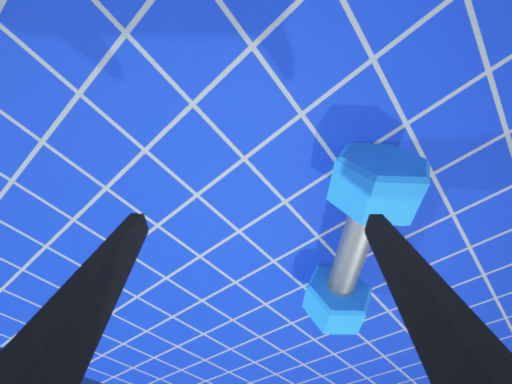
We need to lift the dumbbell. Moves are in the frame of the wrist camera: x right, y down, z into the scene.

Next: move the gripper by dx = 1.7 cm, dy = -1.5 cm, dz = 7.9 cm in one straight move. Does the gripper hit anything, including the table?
Yes.

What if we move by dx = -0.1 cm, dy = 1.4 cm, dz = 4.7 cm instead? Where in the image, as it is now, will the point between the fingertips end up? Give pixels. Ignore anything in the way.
[254, 234]

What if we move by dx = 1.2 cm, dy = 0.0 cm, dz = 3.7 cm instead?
[276, 214]

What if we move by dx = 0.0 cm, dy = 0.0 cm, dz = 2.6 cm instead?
[256, 216]

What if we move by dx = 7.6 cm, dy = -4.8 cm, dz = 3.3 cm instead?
[384, 132]

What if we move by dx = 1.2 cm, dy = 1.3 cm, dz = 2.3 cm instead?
[278, 240]

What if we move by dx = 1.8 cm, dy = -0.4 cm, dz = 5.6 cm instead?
[282, 205]

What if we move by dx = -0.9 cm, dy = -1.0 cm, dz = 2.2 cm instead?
[239, 199]
